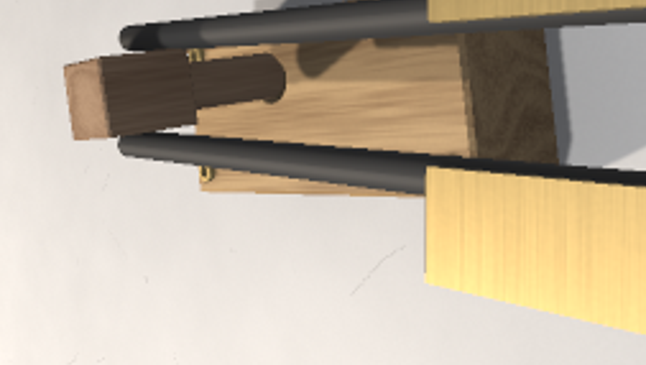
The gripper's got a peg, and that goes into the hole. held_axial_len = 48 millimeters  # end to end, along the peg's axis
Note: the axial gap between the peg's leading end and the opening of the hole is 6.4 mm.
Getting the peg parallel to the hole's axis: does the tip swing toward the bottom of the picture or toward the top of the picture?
down
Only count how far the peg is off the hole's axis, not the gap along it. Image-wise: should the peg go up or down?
Down
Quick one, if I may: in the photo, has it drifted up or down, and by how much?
Up, 1.1 mm
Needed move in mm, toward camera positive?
-7.7 mm
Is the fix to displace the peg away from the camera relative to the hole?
Yes
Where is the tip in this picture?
(270, 75)
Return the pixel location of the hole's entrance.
(269, 80)
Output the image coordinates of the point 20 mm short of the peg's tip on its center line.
(197, 85)
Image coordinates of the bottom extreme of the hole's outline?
(270, 102)
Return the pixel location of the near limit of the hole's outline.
(285, 79)
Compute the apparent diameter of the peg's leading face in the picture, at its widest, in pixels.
40 px
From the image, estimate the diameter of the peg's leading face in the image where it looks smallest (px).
26 px
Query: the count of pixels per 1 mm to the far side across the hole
2.8
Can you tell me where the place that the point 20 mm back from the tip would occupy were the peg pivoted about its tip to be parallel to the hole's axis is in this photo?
(197, 78)
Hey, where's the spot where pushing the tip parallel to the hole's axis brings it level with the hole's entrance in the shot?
(292, 74)
